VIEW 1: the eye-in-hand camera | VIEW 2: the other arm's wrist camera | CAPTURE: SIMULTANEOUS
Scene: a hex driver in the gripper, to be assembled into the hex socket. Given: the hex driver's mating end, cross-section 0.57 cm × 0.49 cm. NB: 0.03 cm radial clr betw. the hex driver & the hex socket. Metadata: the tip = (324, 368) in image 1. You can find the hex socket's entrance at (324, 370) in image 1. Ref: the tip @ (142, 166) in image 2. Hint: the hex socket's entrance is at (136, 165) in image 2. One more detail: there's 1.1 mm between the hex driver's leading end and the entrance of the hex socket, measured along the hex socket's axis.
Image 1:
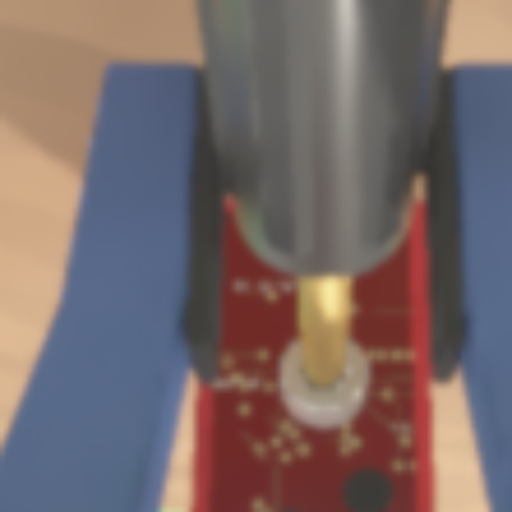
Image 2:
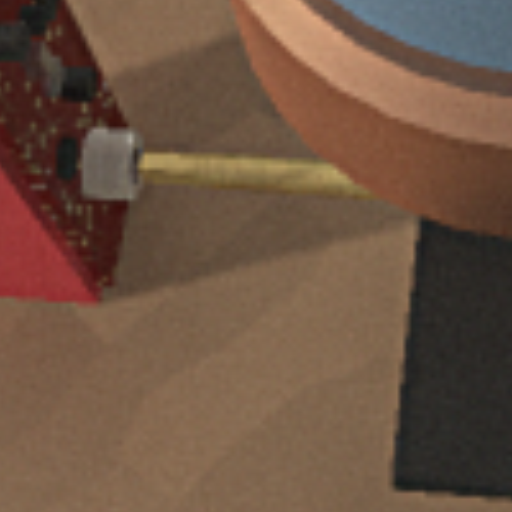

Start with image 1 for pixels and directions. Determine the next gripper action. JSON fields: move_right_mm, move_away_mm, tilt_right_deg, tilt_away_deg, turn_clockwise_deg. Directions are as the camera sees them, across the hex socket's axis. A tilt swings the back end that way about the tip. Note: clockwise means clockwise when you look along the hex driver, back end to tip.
{"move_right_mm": 0.0, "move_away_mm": 0.0, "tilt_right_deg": 0, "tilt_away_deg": 0, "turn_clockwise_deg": 0}
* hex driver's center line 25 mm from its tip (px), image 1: (324, 302)
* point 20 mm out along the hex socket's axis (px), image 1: (325, 319)
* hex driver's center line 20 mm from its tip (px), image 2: (260, 174)
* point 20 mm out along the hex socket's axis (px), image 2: (254, 174)
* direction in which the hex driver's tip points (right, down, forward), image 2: [-0.99, -0.09, 0.05]
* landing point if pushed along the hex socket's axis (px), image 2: (136, 165)
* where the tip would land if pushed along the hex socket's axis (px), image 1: (324, 370)
